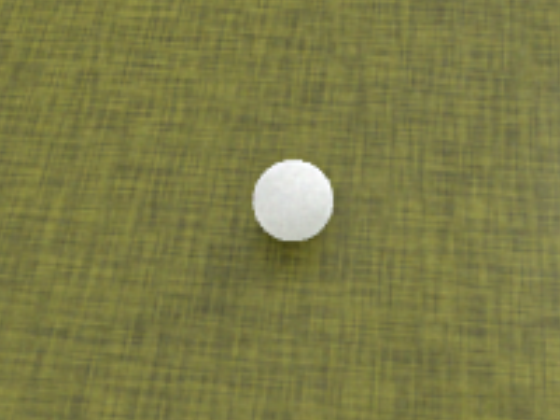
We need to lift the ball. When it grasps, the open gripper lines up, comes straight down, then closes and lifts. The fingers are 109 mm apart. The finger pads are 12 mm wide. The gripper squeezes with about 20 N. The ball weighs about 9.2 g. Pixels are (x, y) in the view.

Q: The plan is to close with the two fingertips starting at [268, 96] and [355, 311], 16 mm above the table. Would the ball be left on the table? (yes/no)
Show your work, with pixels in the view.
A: Way in: clear.
The fingers overlap it by 15 mm from their tips.
Width at the pads: 30 mm
Once gripped, the pads press on it about 10° from head-on.
Weight: about 9.2 g
Center of mass: [292, 201], 6 mm horizontally from the middle of where it's gripped
The pads can hold that.
Answer: no
